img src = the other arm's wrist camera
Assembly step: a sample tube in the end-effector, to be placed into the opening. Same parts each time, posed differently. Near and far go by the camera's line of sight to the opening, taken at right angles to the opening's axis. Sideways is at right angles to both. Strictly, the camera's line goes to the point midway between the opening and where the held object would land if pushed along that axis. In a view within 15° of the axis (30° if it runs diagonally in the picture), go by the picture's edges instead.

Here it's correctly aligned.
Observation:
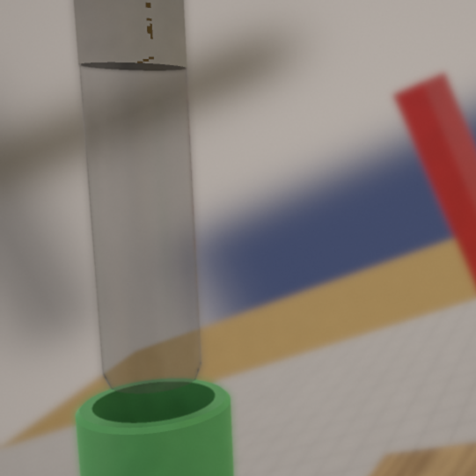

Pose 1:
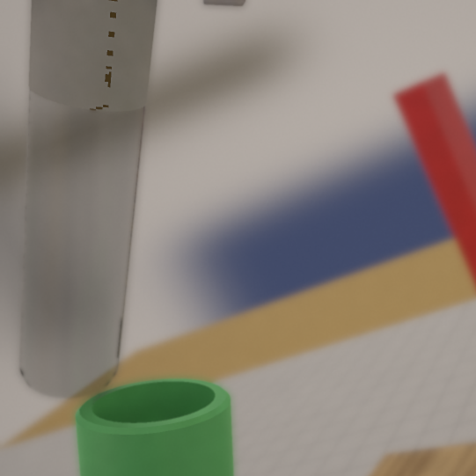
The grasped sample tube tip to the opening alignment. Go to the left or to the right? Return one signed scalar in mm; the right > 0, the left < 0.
6.8
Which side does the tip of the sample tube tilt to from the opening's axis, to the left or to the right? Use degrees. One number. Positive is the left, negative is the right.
7
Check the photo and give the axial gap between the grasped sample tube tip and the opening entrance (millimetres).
1.4 mm

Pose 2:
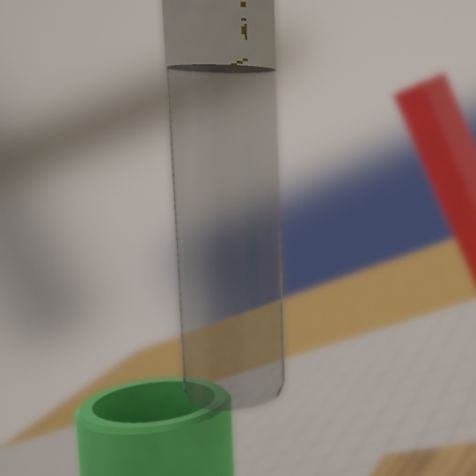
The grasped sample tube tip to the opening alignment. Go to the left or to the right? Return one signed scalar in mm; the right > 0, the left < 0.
-6.5
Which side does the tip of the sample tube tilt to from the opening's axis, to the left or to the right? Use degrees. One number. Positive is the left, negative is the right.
0
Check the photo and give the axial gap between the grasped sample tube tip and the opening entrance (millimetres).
1.6 mm

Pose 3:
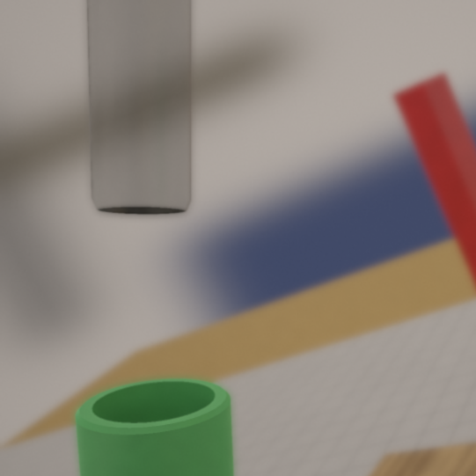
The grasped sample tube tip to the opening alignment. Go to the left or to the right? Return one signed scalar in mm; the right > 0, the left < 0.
0.0
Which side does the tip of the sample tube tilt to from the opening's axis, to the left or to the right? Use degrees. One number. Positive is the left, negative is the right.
3
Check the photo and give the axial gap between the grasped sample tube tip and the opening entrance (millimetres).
16.3 mm

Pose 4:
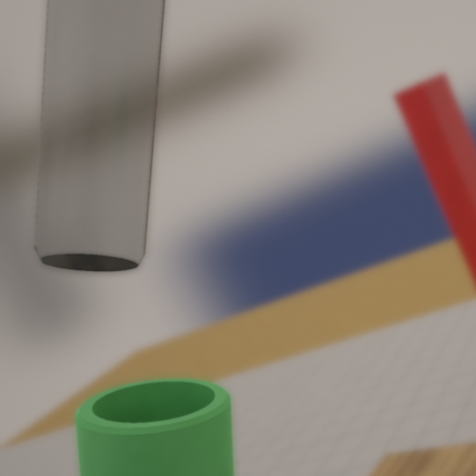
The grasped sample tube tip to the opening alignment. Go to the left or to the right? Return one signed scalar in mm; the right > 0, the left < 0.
4.2
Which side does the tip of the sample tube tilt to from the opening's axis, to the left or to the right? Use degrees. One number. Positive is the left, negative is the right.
7
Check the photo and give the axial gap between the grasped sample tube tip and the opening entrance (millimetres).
12.8 mm

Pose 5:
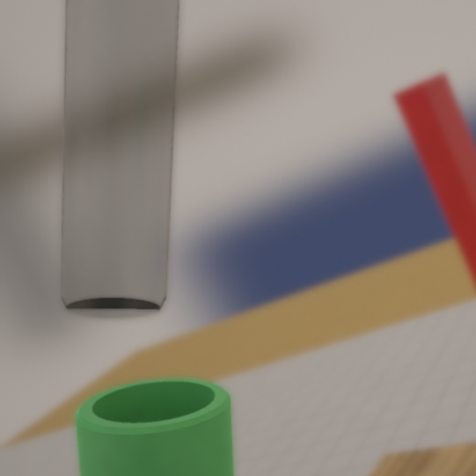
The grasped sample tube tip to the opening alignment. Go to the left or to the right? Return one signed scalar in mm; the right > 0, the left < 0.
2.7
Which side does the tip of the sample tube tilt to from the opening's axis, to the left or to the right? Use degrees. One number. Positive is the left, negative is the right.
5
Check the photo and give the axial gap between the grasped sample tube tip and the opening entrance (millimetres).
8.7 mm

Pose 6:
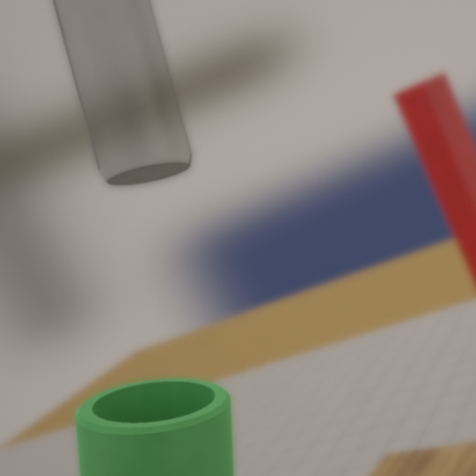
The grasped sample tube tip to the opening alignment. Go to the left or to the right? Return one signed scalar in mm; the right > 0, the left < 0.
-0.7
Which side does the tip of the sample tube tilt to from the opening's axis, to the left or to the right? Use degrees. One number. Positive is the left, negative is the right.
-11
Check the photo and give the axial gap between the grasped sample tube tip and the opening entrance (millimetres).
19.3 mm

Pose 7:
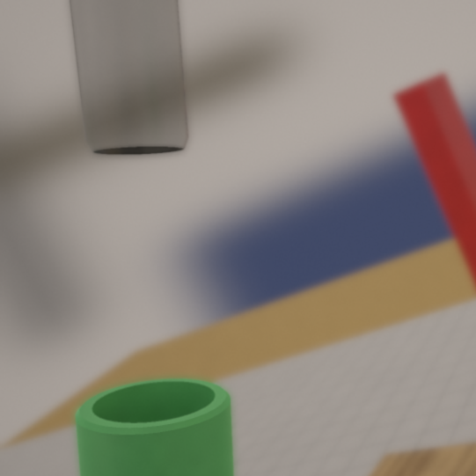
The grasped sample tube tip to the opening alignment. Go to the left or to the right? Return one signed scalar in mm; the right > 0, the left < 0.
0.0
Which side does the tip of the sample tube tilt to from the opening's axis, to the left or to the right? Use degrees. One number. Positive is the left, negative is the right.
-2
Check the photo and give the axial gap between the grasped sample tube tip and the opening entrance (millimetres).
21.5 mm
